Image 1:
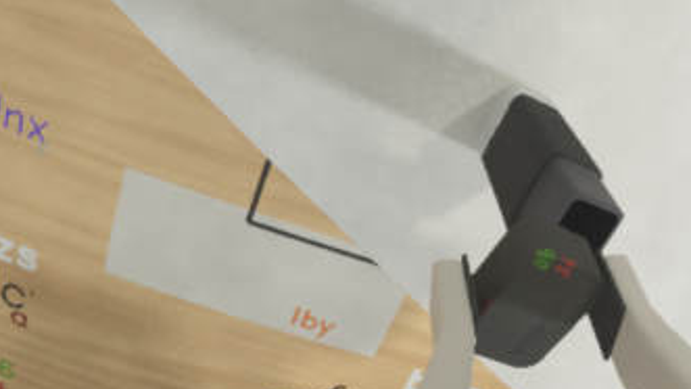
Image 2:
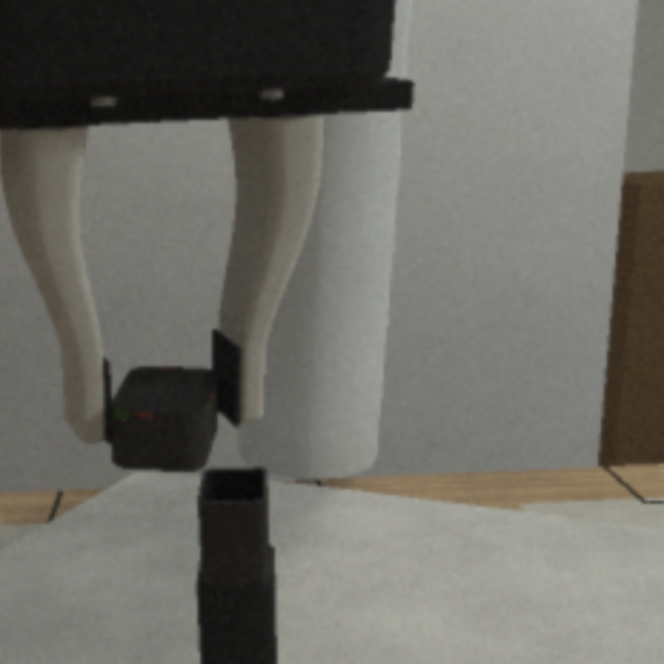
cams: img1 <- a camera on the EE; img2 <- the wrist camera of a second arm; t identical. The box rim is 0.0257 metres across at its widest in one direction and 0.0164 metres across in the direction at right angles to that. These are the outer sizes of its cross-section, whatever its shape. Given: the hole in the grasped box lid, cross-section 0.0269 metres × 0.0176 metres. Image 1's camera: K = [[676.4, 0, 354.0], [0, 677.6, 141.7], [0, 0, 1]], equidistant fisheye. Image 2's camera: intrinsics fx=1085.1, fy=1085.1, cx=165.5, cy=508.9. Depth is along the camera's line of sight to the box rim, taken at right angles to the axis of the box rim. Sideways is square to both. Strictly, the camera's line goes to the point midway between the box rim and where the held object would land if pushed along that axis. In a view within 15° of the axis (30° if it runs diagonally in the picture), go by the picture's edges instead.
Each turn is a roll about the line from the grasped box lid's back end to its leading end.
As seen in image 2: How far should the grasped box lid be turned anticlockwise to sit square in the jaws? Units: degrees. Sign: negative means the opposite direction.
+28
